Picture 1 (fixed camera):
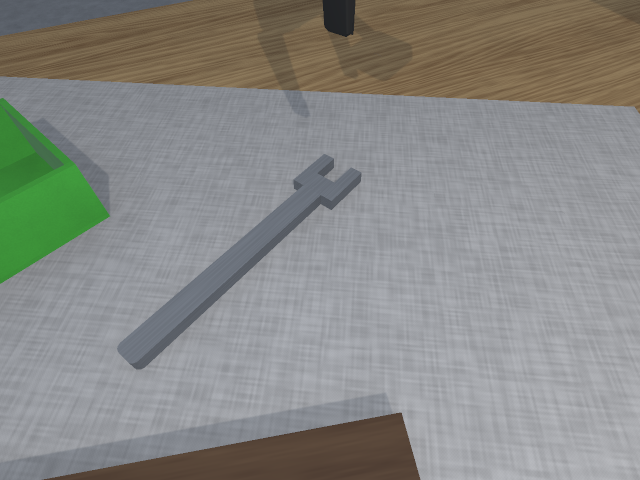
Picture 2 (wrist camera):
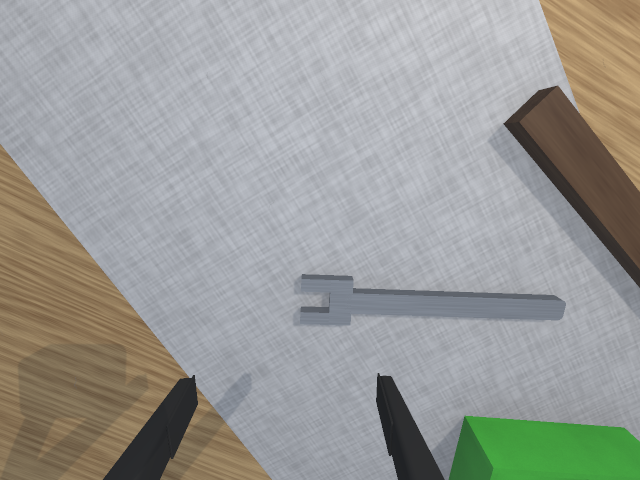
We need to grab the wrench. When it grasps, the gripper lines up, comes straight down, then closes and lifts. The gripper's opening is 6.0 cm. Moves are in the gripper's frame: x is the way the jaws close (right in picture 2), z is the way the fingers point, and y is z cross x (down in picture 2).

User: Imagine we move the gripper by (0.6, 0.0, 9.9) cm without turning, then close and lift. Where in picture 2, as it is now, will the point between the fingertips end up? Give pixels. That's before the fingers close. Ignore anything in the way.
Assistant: (310, 278)

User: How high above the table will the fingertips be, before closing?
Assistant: 0.6 cm

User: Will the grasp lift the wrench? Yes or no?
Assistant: Yes

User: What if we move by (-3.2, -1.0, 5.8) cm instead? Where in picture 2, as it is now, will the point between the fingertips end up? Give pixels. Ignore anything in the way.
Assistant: (230, 291)

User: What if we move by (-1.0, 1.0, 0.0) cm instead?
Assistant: (258, 413)
